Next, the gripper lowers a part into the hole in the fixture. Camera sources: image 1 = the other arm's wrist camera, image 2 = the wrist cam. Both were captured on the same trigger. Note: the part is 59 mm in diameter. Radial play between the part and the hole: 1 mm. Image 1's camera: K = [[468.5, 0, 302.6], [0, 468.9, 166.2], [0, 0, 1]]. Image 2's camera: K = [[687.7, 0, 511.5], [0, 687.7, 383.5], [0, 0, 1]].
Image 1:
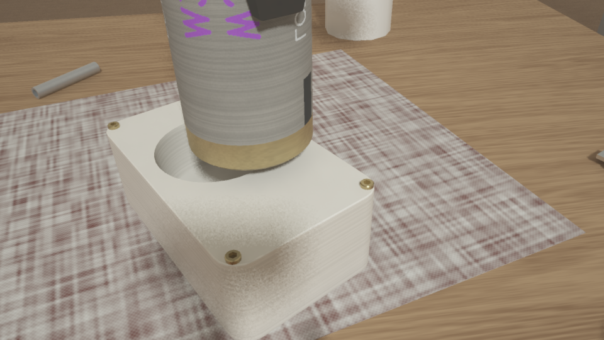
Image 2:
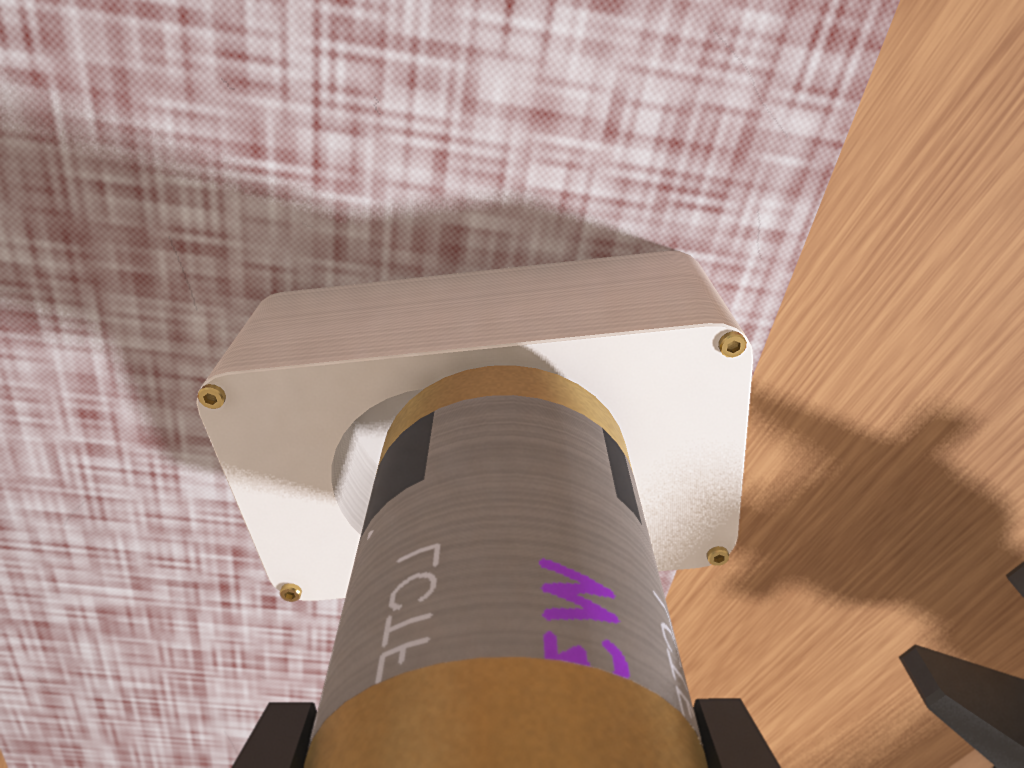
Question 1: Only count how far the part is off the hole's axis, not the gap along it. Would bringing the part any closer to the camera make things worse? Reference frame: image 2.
Yes
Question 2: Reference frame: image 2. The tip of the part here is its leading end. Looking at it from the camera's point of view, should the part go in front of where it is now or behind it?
behind
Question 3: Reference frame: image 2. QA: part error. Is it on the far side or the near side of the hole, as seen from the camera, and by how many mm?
Near side, 13.8 mm
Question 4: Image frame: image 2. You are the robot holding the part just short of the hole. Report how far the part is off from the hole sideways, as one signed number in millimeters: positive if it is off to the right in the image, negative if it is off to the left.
+13.7 mm
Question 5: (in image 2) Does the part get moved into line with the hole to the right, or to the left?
left
